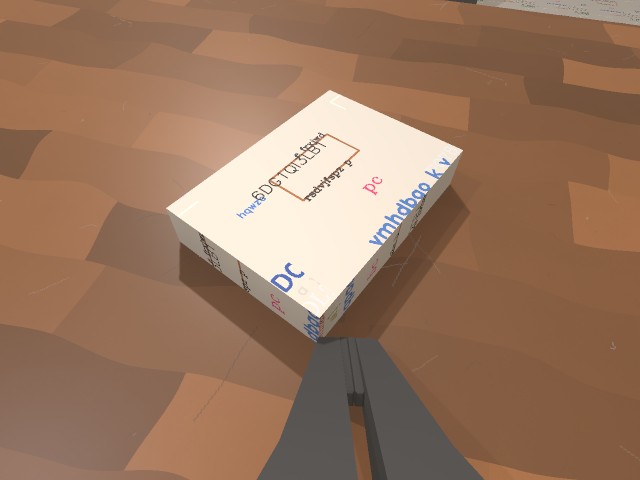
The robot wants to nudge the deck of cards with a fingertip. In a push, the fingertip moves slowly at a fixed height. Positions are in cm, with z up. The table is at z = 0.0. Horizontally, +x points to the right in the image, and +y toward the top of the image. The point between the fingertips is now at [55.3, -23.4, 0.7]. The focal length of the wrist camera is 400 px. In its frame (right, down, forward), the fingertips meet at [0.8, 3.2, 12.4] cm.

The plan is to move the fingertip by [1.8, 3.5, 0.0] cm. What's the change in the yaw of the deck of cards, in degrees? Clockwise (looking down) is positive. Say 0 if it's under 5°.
0

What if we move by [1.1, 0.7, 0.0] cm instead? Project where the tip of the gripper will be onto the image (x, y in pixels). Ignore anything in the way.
[381, 320]
